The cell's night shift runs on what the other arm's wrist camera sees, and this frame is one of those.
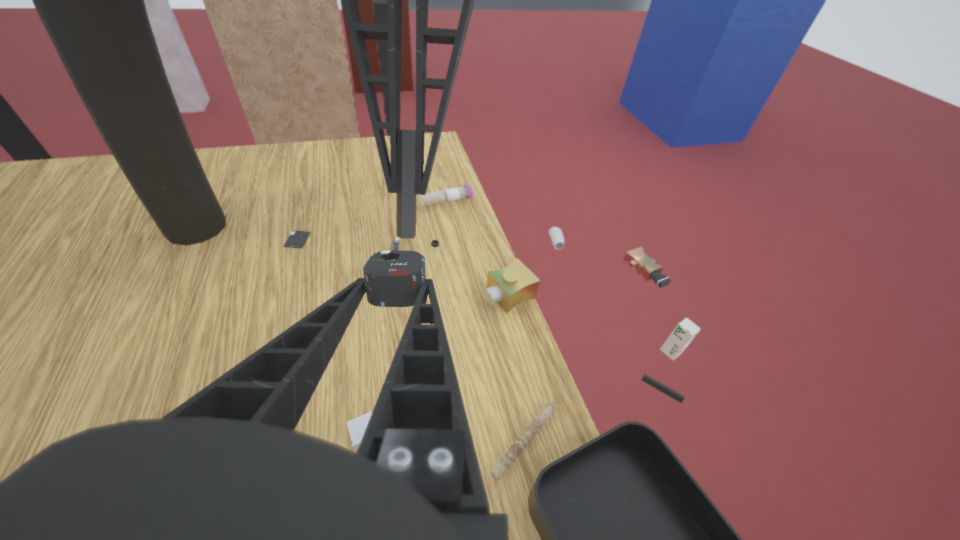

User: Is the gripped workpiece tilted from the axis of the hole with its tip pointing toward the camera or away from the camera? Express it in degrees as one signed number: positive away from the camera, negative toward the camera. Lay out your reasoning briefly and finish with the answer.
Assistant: If it were straight, the gripped workpiece would be seen about 69° from end-on
It's seen about 77° from end-on
Its back end leans 77 - 69 = 8° away from the camera, so its tip points toward the camera
=> -8

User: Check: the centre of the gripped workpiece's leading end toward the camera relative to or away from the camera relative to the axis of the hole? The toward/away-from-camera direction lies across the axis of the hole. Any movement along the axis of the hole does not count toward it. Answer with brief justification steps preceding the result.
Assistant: Tip at [406, 236], hole at [390, 256]
Gap along the axis ≈ 10.5 mm
Pushed straight in, it lands at [408, 259]
Its miss has a component of 4.9 px toward the camera
Scale that way ≈ 0.95 px/mm
Offset = 4.9 / 0.95 = 5.2 mm
=> Toward

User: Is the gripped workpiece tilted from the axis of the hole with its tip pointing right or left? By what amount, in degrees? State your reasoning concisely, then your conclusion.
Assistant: Tip at [406, 236]
30 mm back along its center line: [407, 161]
If it were straight, that would be at [401, 162]
The difference has a component of 6.7 px right
At about 2.65 px/mm, that's 6.7 / 2.65 = 2.5 mm
Its back end leans asin(2.5 / 30) = 5° that way, so its tip points left
=> Left, 5°

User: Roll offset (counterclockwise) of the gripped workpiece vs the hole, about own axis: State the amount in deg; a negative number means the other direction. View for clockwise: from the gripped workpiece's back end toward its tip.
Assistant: 0

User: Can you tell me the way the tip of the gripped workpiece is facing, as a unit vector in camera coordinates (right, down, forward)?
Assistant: [-0.06, 0.95, 0.29]

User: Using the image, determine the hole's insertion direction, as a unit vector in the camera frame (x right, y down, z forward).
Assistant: [-0.01, 0.90, 0.44]
